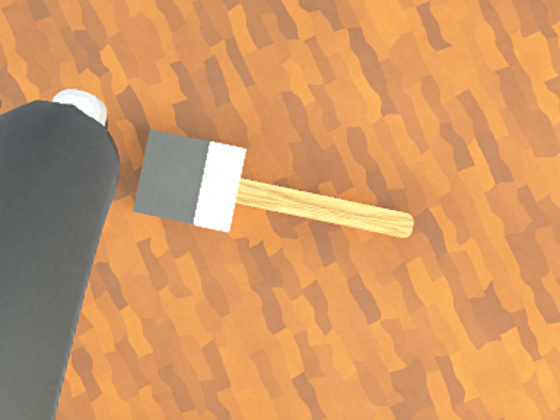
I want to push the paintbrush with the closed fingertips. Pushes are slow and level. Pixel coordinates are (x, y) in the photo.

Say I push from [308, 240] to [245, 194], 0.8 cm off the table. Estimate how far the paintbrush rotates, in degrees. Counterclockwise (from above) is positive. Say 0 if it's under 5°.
7
